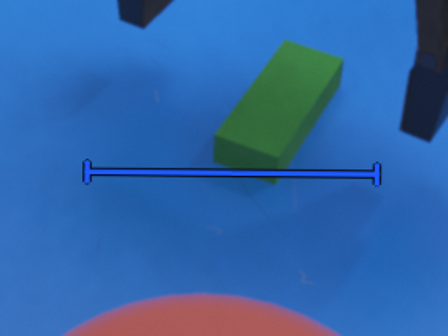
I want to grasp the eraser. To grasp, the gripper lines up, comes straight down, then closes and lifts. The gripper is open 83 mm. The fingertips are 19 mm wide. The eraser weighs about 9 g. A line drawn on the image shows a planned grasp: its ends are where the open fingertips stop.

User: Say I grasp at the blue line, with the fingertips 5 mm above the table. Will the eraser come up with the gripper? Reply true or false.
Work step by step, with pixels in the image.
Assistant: Open fingertips: (87, 171) and (377, 174)
Way in: clear.
The fingers overlap it by 6 mm from their tips.
They meet a corner or a slope.
That's too steep for friction to hold.
Answer: false
